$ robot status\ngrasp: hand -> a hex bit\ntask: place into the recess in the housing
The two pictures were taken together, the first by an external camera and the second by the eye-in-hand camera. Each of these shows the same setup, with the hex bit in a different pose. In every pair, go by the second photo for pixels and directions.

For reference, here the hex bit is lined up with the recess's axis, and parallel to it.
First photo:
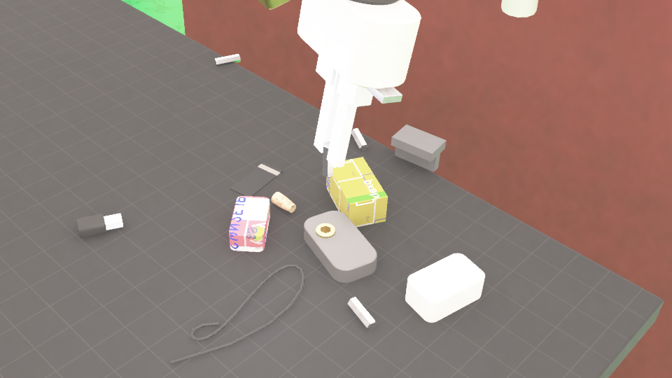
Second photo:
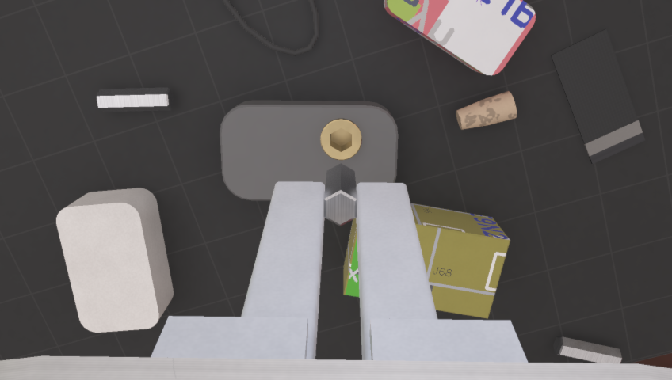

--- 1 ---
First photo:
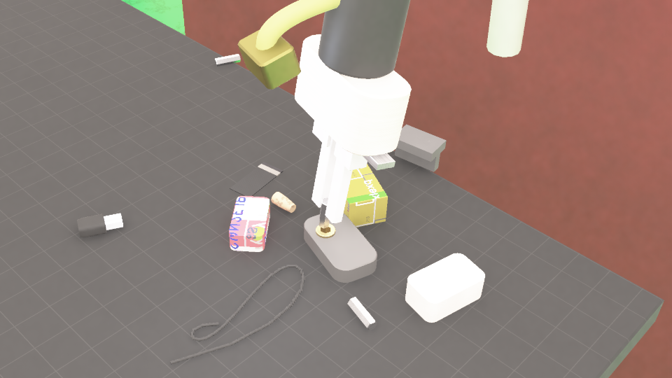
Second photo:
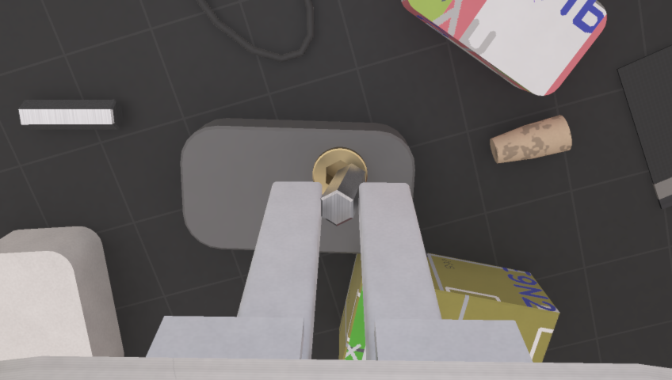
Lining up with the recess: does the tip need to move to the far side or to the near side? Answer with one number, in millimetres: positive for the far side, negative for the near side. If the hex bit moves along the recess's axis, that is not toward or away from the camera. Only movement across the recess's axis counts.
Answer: -0.2
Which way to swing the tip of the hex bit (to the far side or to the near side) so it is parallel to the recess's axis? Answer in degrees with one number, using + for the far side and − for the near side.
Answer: -0.8
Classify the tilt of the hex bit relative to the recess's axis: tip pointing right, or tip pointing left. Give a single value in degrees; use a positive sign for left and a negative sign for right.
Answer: -8.2
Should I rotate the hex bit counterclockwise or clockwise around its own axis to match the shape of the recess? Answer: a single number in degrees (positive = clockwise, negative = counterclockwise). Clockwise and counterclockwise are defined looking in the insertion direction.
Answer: 1.5
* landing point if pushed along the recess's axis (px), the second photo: (351, 176)
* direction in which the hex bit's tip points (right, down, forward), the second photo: [0.15, -0.28, 0.95]

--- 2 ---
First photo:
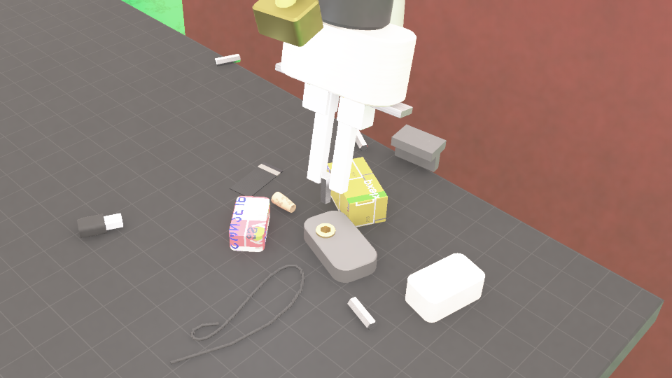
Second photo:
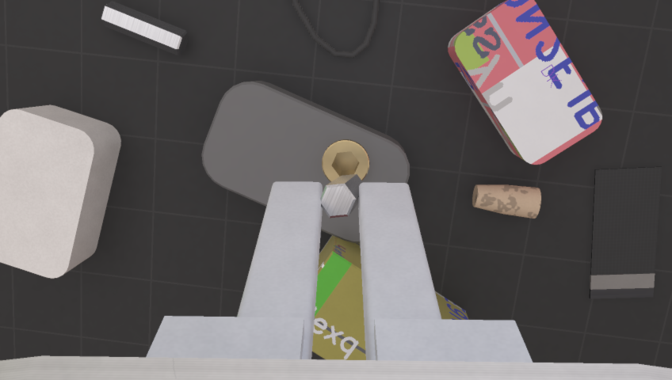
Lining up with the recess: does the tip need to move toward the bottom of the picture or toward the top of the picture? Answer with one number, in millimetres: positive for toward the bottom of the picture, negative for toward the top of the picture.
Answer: -2.4
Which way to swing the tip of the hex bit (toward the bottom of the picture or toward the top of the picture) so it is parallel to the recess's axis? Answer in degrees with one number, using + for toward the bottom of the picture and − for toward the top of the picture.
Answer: -6.0
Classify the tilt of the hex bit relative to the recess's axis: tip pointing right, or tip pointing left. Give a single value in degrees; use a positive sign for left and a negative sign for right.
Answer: -4.7
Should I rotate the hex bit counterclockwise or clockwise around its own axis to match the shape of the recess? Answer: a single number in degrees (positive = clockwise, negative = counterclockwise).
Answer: 0.9
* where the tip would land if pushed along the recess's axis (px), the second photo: (353, 170)
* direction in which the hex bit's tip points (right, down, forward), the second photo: [0.14, -0.11, 0.98]
